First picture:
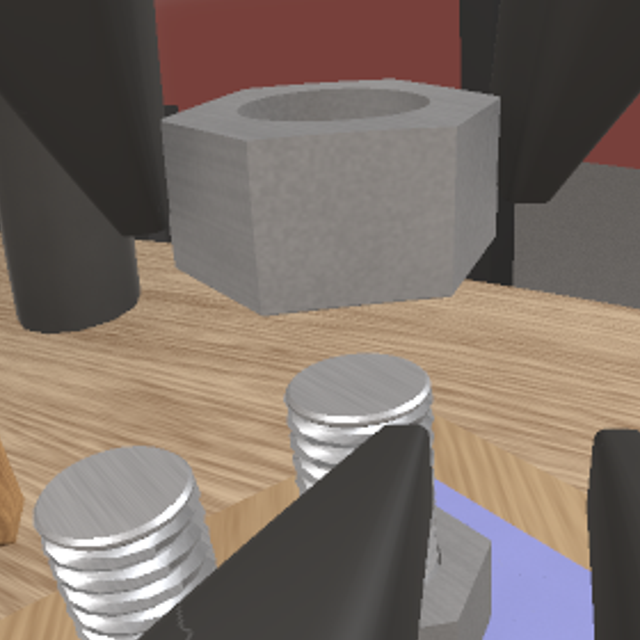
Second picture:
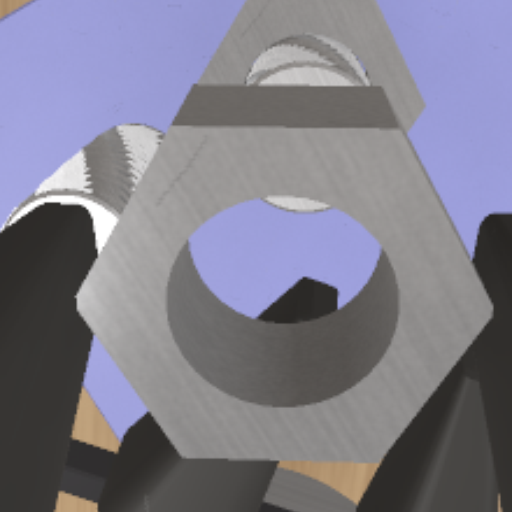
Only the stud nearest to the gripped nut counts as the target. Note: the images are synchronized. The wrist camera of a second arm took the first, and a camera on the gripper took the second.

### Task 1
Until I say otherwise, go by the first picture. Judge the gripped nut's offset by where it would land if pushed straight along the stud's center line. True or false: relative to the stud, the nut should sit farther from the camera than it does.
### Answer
True

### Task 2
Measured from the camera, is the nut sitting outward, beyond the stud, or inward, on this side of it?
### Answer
Inward

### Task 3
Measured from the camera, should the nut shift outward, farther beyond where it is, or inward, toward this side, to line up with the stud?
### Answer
Outward

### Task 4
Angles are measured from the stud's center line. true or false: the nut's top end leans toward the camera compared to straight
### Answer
true

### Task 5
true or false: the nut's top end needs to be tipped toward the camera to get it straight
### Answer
false

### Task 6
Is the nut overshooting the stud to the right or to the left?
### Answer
left

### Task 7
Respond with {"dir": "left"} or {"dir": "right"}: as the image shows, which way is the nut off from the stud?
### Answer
{"dir": "left"}
